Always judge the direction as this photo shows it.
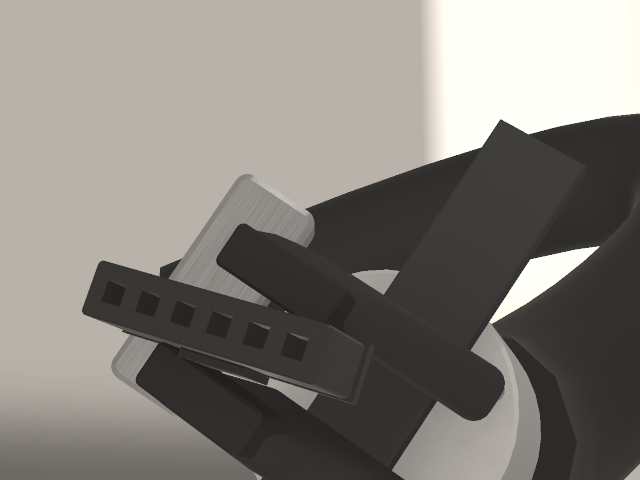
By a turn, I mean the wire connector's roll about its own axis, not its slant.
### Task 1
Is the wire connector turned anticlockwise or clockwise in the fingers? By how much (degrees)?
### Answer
anticlockwise, 16 degrees

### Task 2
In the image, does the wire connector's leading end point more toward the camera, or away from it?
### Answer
toward

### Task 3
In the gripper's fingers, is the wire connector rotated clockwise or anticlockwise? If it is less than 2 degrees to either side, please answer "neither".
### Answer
anticlockwise
